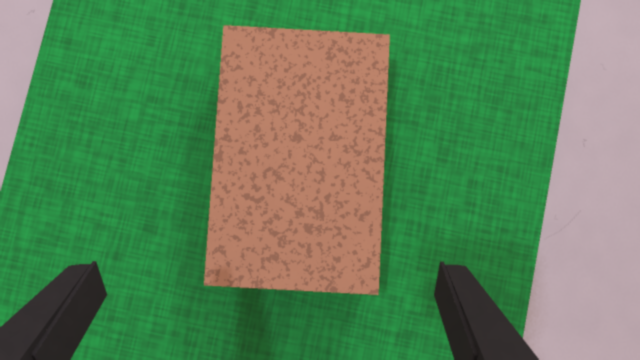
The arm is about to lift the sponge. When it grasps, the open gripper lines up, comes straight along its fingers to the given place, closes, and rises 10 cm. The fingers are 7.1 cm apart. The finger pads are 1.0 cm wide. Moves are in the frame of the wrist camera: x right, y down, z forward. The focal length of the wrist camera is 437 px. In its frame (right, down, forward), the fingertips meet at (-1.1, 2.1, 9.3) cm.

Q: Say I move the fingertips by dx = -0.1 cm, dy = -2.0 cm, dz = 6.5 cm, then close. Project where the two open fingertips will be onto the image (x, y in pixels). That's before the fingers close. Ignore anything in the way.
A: (188, 181) and (385, 181)

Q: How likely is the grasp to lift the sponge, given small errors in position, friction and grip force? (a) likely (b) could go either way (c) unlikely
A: c

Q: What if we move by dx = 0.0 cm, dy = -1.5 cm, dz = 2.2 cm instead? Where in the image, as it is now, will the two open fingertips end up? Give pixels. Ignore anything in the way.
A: (144, 203) and (414, 204)

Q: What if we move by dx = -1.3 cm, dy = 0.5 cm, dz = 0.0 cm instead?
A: (40, 302) and (374, 302)
